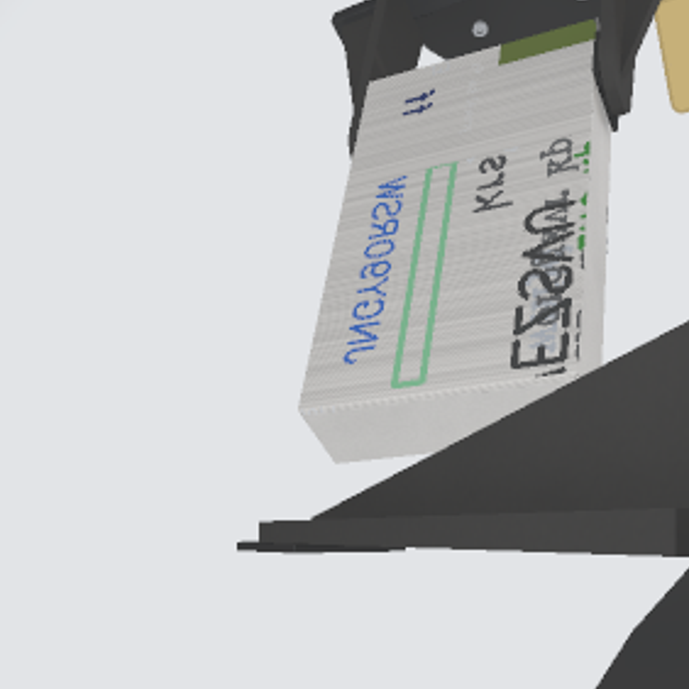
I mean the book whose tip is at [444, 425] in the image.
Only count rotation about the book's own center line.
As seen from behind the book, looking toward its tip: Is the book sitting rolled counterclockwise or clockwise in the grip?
counterclockwise
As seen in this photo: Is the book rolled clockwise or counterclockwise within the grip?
clockwise
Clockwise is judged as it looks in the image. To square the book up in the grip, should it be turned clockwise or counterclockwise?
counterclockwise
